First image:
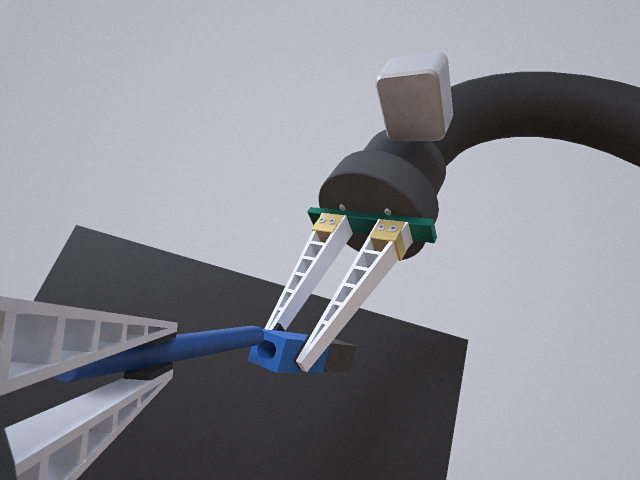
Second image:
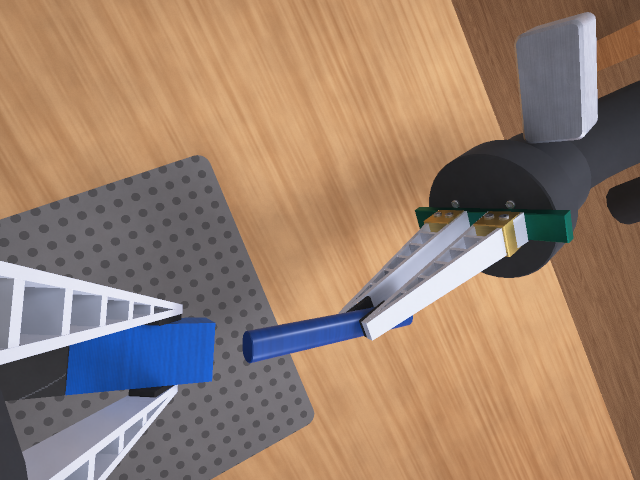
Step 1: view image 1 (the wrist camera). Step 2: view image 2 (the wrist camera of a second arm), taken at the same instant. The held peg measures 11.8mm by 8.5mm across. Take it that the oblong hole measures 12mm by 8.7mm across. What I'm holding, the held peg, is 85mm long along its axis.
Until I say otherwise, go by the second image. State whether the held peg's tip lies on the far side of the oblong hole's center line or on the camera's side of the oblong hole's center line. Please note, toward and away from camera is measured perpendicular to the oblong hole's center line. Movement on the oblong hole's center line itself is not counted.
Camera's side

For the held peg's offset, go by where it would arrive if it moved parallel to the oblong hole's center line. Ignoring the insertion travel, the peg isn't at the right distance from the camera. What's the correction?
Move it farther from the camera.

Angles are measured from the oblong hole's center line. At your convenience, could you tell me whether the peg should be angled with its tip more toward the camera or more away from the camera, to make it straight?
Away

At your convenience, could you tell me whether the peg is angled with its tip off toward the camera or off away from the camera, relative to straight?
Toward

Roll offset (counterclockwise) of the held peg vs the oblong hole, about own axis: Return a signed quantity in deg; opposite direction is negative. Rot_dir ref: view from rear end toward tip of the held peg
+8

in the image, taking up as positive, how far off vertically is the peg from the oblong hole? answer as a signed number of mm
-0.6 mm

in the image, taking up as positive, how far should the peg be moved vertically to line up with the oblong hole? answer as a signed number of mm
+0.6 mm

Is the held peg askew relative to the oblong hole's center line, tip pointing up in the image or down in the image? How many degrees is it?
Down, 8°

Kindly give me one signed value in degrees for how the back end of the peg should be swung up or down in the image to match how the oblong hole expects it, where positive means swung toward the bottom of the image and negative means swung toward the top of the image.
+8°
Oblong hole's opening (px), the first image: (266, 349)
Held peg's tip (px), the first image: (254, 335)
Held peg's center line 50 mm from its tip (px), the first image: (167, 349)
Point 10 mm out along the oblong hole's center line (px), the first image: (252, 348)
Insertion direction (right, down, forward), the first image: [0.52, 0.26, 0.81]
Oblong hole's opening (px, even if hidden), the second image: (208, 347)
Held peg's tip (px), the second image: (247, 347)
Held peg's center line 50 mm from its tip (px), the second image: (352, 324)
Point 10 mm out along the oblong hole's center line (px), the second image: (235, 346)
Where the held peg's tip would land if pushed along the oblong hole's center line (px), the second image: (212, 349)
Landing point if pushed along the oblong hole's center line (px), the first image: (271, 336)

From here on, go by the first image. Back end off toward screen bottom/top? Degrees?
Toward screen bottom, 9°

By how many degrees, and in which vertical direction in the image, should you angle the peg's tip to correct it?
9° down
